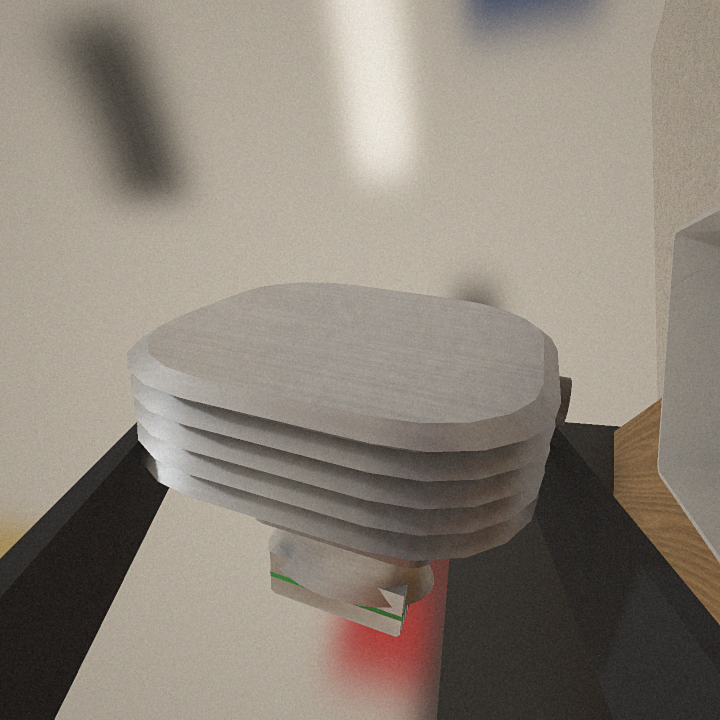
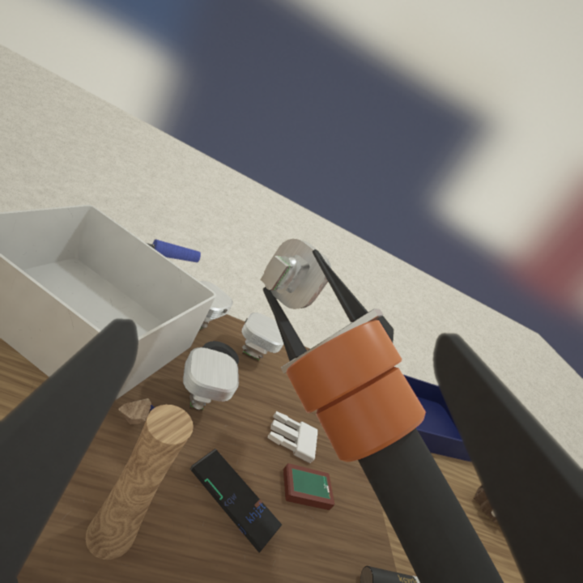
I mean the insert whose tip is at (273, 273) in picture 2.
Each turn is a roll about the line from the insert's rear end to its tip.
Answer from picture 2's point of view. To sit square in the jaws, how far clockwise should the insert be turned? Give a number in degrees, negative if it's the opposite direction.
20
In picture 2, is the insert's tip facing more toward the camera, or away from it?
toward
